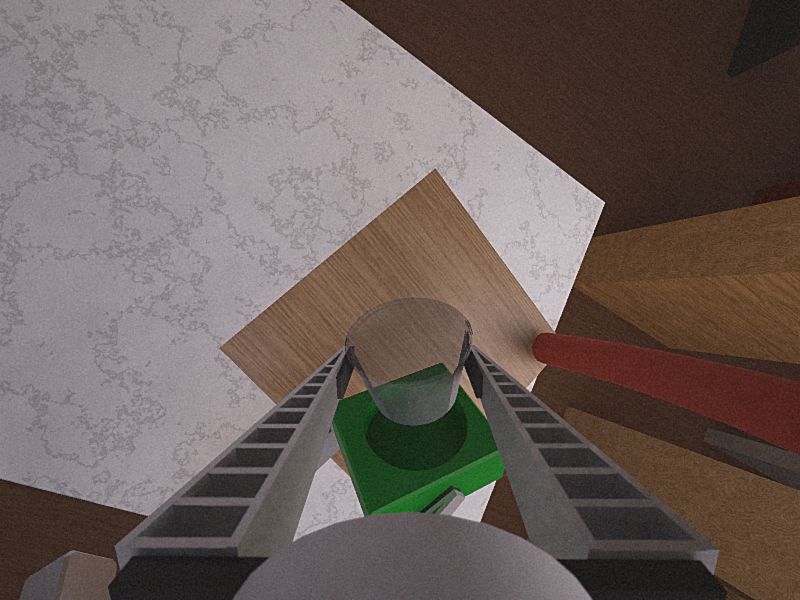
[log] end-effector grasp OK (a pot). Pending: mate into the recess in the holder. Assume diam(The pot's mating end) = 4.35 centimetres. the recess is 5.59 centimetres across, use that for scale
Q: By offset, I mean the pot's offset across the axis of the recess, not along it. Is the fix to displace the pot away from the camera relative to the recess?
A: No

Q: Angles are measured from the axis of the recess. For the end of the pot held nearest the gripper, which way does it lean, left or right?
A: left
